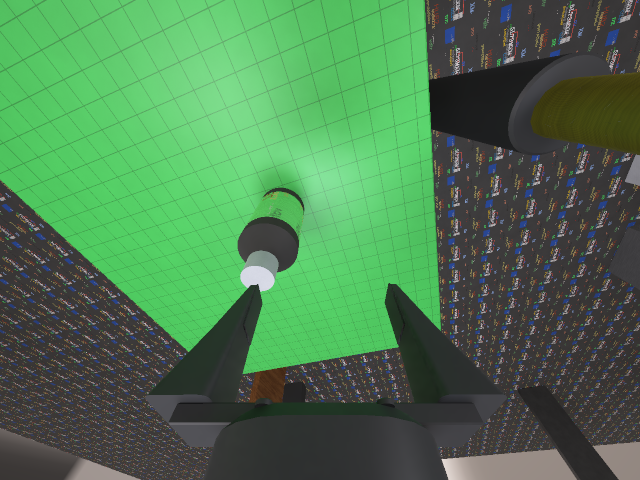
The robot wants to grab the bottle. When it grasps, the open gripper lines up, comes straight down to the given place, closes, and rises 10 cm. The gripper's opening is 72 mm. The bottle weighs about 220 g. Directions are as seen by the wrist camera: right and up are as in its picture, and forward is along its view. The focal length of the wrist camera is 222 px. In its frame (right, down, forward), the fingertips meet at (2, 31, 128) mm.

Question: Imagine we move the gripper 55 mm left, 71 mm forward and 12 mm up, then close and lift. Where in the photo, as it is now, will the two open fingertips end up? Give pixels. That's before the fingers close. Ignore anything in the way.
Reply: (221, 261) and (301, 260)

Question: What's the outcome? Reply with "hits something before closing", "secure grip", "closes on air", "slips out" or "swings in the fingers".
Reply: secure grip

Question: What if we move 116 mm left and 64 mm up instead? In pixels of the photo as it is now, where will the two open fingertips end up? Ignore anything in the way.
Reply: (59, 183) and (183, 182)

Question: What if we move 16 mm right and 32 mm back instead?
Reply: (279, 312) and (446, 311)

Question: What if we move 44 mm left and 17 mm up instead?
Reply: (184, 265) and (309, 264)

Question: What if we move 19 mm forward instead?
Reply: (268, 287) and (377, 286)

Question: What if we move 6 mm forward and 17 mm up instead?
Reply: (263, 262) and (383, 261)

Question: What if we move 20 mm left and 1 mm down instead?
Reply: (225, 296) and (350, 295)

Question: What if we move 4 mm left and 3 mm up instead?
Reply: (254, 287) and (379, 287)
